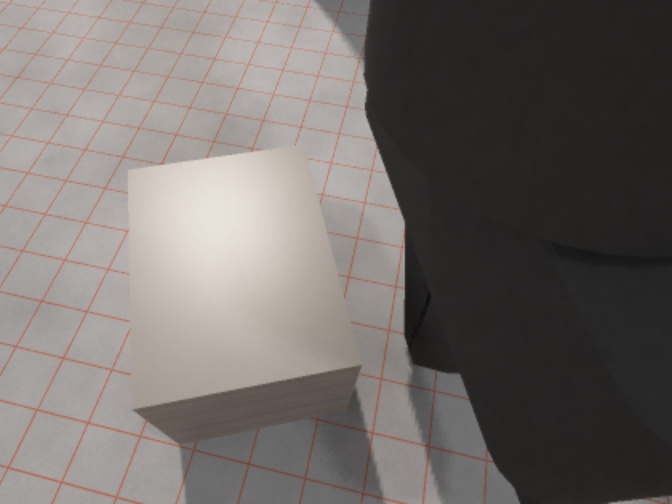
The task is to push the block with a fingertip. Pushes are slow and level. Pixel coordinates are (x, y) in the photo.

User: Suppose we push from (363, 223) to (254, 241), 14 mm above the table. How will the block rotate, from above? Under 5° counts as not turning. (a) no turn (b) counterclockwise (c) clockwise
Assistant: b
